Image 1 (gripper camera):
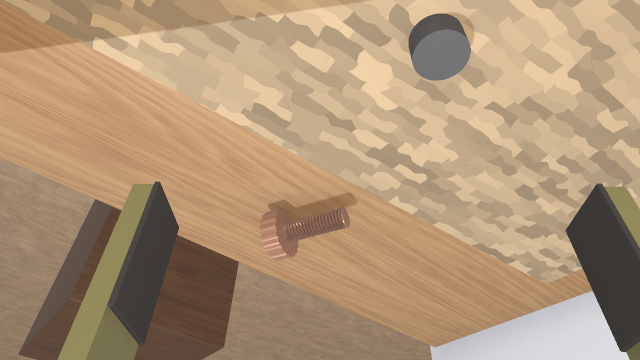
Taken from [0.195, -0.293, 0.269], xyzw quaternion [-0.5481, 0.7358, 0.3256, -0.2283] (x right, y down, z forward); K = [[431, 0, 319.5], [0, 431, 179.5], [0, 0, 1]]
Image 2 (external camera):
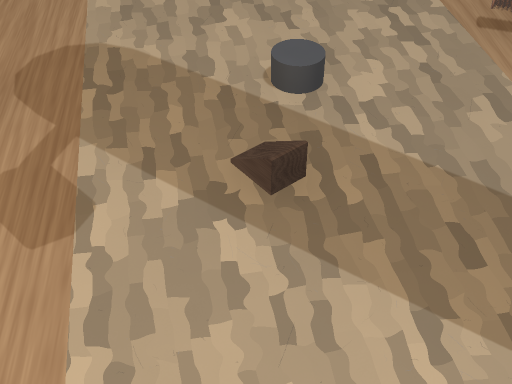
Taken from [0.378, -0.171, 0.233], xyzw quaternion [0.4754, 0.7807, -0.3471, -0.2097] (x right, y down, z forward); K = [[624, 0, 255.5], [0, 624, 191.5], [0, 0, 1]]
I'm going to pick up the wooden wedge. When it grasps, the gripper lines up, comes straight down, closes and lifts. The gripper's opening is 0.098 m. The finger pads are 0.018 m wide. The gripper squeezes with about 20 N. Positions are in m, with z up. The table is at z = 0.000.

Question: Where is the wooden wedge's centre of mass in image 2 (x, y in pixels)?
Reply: [273, 161]
